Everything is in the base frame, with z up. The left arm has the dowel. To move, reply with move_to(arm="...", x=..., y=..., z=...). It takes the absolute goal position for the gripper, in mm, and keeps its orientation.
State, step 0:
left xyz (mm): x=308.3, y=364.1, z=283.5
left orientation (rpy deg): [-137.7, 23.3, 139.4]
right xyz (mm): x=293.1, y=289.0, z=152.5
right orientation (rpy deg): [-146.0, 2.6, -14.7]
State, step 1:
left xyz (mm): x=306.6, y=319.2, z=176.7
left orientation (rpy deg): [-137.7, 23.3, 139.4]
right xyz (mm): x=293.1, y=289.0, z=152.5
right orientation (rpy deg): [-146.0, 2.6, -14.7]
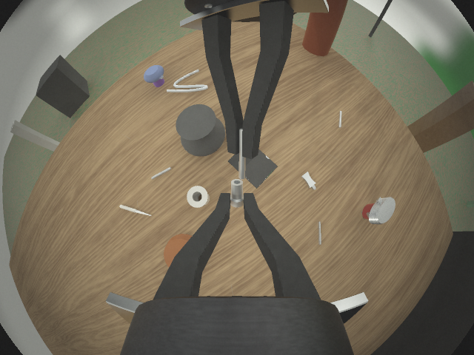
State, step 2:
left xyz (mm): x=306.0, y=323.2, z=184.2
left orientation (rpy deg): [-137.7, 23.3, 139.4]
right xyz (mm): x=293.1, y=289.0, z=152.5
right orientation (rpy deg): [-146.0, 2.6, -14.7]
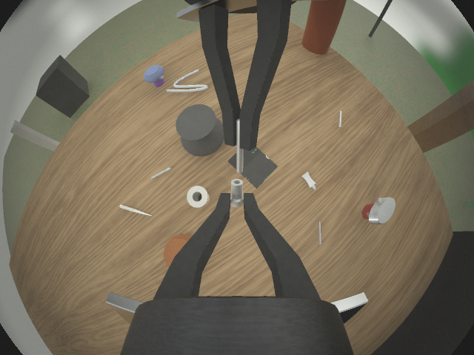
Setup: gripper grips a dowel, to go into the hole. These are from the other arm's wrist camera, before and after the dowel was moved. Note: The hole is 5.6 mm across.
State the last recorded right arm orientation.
[-146.0, 2.6, -14.7]
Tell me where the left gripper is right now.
x=306.0, y=323.2, z=184.2
